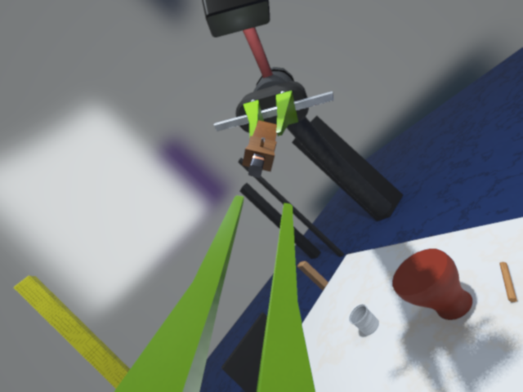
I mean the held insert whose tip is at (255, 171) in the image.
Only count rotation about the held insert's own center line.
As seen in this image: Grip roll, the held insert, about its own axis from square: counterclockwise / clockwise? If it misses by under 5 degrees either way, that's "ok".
Clockwise
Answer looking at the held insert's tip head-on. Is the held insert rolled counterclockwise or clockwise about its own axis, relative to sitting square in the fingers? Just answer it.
Clockwise
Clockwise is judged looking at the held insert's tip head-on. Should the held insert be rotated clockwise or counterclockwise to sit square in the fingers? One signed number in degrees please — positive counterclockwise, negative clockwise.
27
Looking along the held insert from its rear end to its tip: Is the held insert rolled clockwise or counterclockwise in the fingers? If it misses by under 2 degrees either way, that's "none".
Counterclockwise
